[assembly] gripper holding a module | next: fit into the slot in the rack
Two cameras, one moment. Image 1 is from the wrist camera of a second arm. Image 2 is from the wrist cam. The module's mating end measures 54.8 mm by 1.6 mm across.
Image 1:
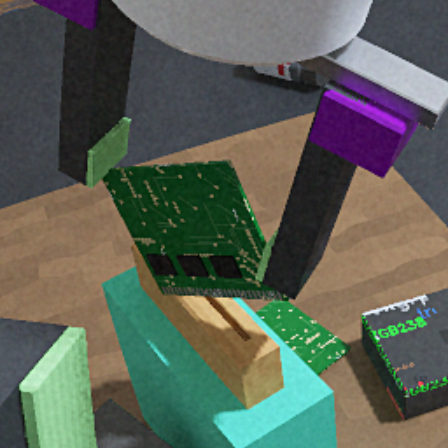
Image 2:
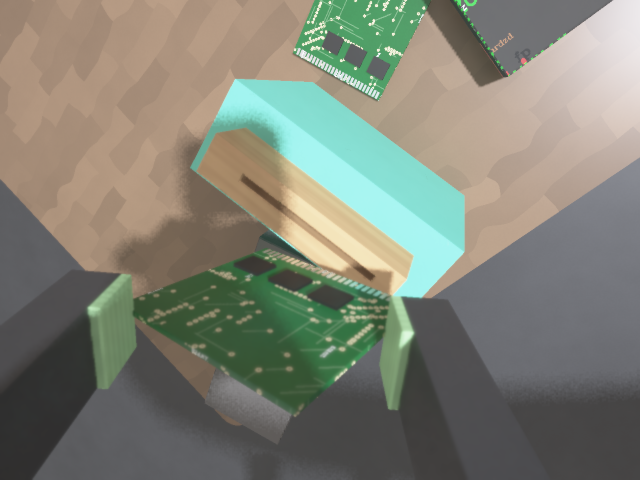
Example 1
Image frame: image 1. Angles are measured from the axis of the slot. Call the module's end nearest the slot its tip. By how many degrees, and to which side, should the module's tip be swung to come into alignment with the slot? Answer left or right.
14 degrees, left
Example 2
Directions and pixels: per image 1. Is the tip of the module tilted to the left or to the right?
The tip is tilted to the right.
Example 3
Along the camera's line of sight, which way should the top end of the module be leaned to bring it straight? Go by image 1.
Toward the camera
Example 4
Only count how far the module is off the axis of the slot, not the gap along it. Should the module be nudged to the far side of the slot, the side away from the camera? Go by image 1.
Yes
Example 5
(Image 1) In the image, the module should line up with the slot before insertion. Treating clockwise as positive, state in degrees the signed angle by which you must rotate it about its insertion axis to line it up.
+29°
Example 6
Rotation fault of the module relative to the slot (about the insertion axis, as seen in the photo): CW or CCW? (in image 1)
CCW
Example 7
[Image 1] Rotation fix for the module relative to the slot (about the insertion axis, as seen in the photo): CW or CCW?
CW
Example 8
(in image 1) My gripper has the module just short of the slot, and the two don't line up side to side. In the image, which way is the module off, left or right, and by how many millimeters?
Right, 5.7 mm
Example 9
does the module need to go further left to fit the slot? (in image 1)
yes
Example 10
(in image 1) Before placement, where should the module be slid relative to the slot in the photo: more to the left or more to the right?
It should be slid more to the left.
